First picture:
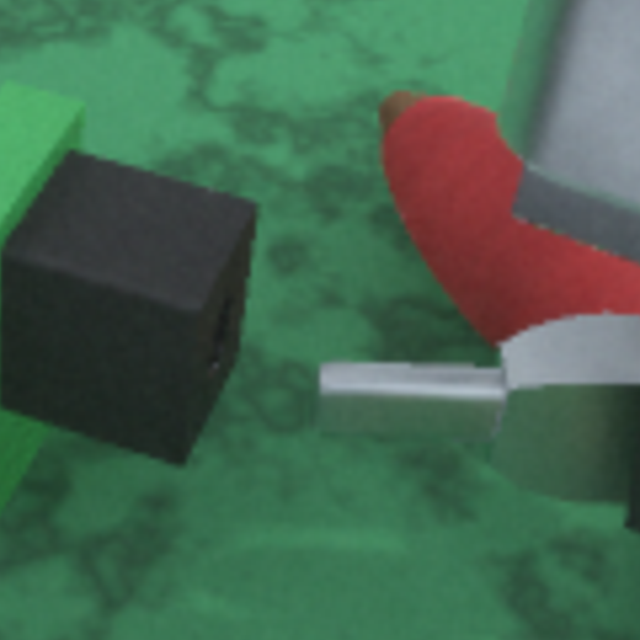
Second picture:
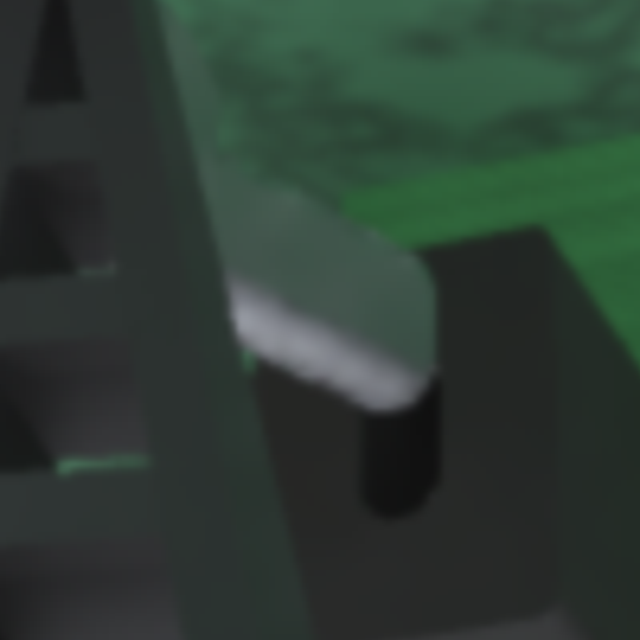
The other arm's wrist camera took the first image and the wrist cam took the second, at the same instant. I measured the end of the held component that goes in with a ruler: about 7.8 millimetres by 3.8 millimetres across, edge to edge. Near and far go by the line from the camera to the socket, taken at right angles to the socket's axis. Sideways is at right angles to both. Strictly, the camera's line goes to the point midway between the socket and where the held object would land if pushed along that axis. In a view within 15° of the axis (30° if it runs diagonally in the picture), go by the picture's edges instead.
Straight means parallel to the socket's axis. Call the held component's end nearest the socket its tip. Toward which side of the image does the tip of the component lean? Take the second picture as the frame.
Right
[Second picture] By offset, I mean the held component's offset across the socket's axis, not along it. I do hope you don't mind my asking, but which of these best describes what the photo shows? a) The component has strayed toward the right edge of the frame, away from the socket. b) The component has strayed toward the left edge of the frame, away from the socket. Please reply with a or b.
a
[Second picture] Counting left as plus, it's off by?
-3.3 mm
